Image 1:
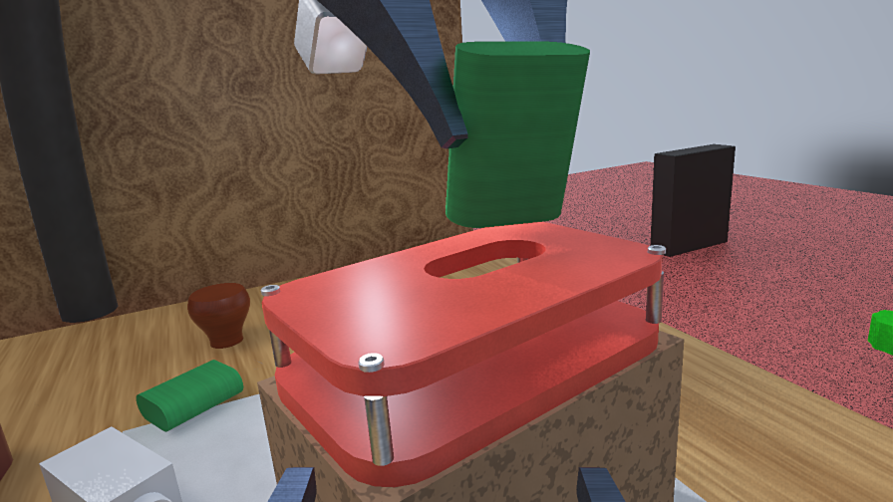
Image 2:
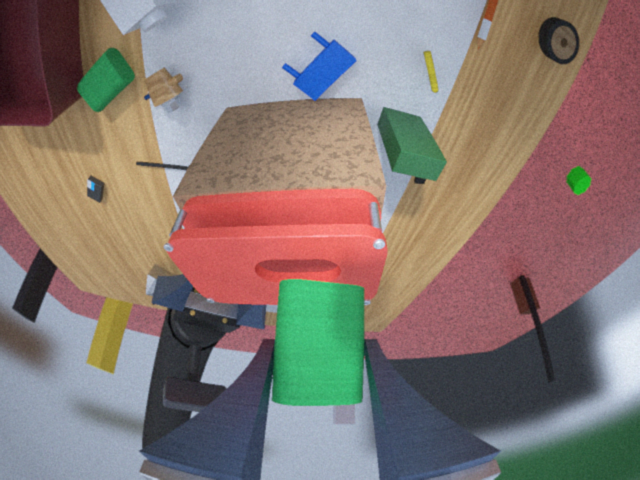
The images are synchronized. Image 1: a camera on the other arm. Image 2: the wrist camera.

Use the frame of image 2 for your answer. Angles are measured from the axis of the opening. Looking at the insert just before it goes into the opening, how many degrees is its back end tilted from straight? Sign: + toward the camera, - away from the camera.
-15.0°

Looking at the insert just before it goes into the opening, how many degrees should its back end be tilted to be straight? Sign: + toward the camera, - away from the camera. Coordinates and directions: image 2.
+15.0°

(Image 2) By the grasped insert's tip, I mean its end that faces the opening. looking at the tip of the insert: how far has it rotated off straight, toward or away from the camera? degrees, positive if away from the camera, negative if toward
-15.0°

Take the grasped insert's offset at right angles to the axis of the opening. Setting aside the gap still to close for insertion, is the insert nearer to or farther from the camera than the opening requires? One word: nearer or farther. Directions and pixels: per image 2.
nearer

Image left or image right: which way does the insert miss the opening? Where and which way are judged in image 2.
Image right
